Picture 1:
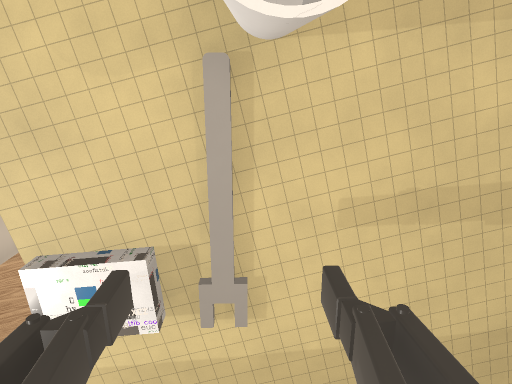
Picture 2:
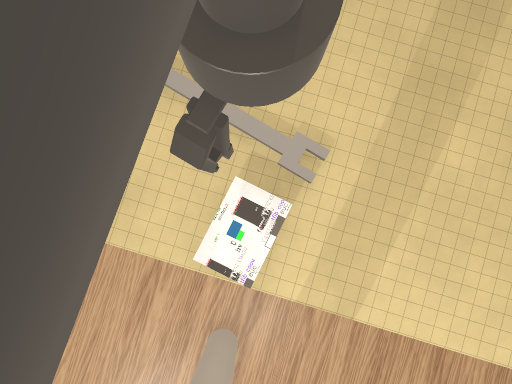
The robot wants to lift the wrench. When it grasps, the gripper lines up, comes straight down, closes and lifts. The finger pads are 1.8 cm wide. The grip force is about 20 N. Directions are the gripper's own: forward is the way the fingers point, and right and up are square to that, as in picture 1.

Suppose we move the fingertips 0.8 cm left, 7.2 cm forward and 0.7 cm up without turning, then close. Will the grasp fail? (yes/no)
no

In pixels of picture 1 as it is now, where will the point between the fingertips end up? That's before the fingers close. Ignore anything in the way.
[220, 219]
